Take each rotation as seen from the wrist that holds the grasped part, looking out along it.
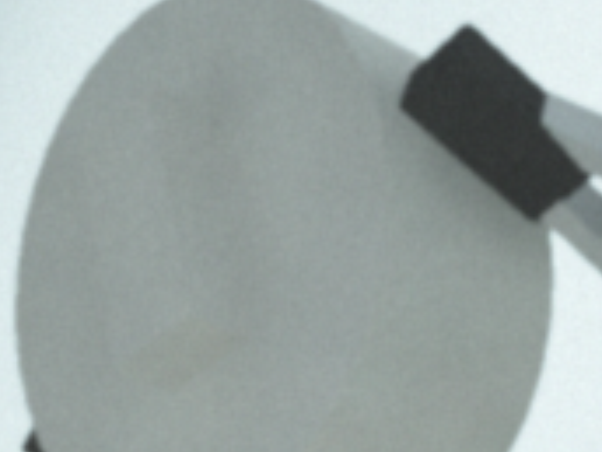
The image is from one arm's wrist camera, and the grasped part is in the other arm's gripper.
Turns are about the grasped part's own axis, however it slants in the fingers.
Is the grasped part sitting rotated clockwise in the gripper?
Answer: No
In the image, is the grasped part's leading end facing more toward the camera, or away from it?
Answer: Toward
